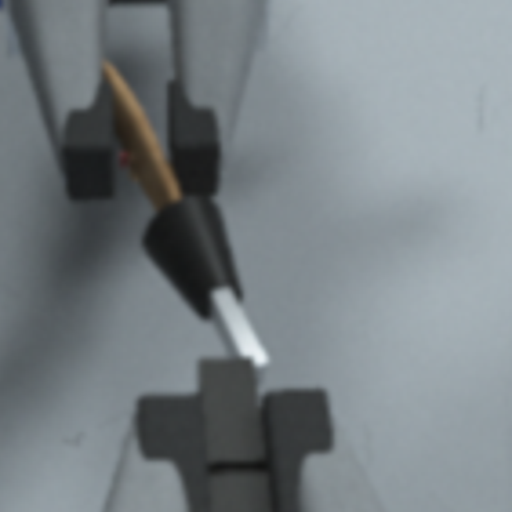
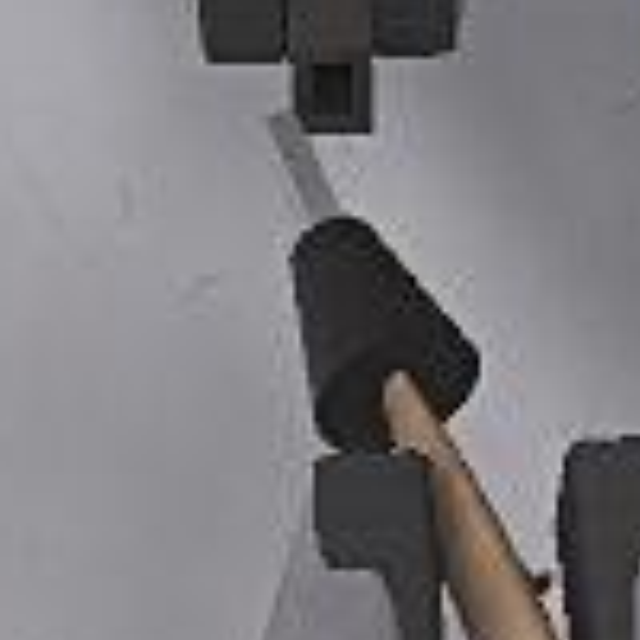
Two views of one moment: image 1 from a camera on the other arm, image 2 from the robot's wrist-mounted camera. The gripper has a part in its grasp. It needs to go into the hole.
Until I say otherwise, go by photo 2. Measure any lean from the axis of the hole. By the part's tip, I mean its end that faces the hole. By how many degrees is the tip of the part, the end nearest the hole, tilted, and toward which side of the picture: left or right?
17° to the left

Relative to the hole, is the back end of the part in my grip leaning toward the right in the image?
Yes

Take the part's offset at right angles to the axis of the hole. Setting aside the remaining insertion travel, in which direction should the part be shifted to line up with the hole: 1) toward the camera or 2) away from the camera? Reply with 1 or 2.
1

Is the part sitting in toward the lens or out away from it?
out

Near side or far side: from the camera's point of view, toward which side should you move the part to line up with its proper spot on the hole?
Near side

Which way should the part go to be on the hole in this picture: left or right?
right
